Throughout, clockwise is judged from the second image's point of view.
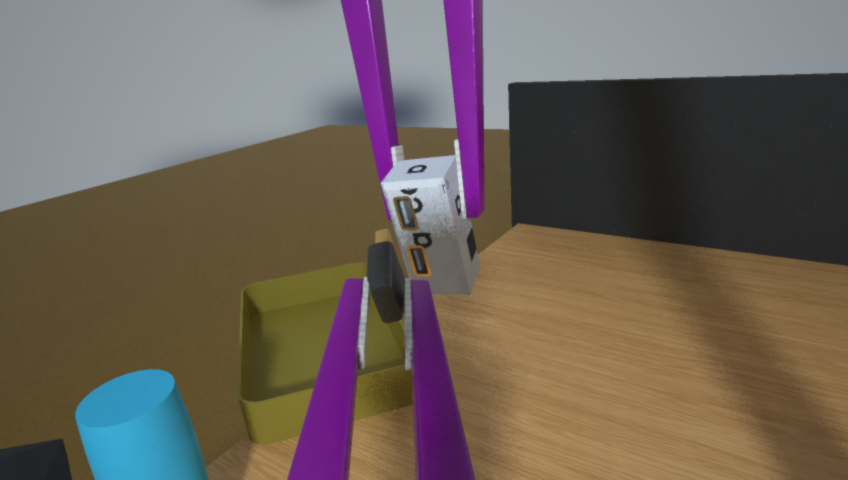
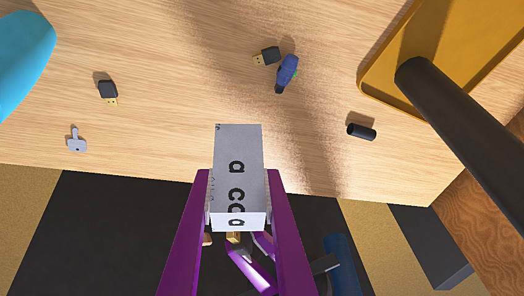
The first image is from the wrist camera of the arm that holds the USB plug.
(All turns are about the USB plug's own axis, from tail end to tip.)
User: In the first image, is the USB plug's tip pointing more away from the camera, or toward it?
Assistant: Away
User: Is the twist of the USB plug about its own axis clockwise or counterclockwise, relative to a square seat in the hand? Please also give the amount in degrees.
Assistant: 17.2 degrees clockwise
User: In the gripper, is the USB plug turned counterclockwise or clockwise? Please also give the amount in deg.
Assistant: 17.2 degrees clockwise
